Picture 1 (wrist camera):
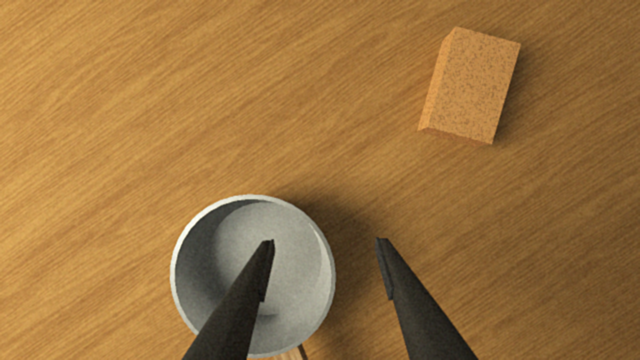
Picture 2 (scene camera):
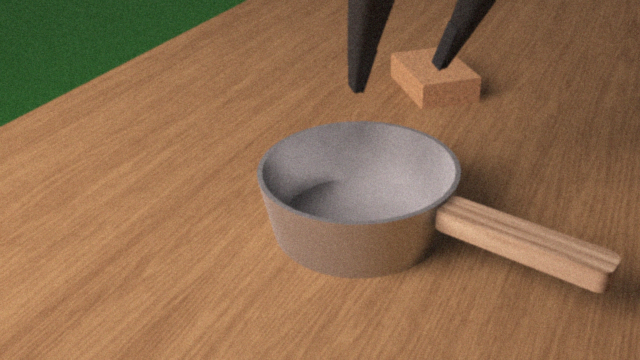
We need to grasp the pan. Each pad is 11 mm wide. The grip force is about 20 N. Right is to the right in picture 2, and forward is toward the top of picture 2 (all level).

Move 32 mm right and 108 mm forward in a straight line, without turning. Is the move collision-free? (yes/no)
yes
